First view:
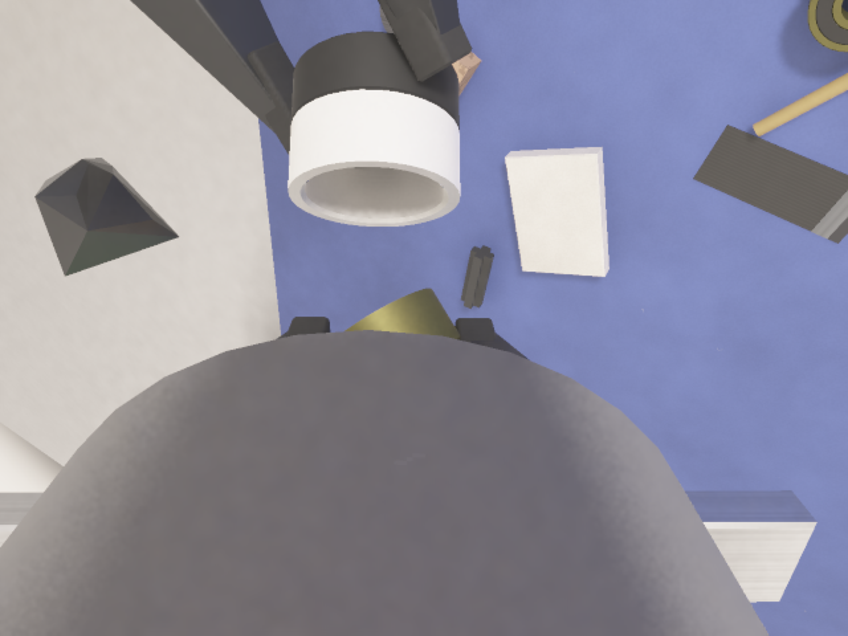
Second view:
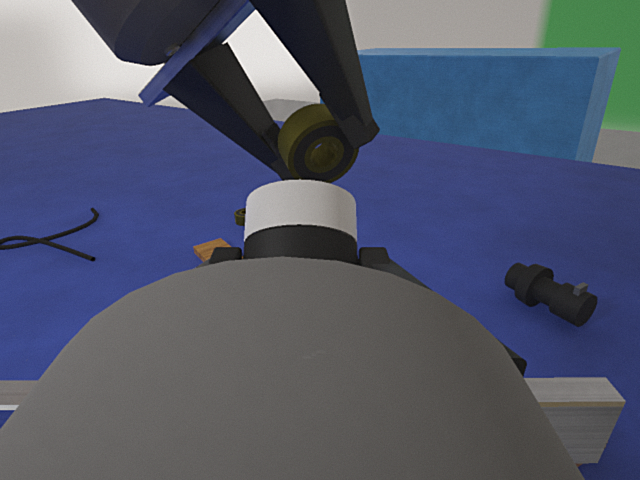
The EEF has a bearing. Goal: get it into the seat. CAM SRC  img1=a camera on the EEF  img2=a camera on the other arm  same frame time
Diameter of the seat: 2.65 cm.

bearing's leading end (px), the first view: (378, 321)
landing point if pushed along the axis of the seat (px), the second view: (325, 215)
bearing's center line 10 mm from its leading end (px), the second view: (314, 139)

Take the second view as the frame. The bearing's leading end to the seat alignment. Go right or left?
left

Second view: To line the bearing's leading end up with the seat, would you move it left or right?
left

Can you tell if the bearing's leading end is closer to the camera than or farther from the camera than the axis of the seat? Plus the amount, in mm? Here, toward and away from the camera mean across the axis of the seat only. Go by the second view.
7 mm farther

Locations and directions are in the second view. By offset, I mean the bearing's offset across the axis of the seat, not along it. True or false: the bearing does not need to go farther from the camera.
True
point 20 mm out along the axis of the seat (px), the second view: (302, 148)
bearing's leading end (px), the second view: (324, 155)

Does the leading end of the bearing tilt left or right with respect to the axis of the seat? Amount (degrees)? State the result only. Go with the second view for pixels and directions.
20 degrees right
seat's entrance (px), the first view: (375, 198)
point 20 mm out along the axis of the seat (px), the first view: (373, 301)
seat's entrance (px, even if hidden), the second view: (301, 205)

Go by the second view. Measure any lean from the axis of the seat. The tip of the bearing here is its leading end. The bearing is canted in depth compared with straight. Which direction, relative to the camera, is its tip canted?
Toward the camera

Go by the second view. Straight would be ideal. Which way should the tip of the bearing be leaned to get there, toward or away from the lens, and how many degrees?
Away from the lens, 24°
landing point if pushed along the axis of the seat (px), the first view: (379, 217)
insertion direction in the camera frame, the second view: [0.01, 0.94, -0.35]

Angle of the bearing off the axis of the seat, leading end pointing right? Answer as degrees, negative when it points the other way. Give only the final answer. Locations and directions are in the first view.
-31

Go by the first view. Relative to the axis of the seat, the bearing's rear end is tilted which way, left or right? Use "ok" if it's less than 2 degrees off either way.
right

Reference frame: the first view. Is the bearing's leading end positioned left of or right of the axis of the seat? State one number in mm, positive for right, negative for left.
1

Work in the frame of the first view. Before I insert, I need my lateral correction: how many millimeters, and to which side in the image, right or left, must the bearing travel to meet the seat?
1 mm, left
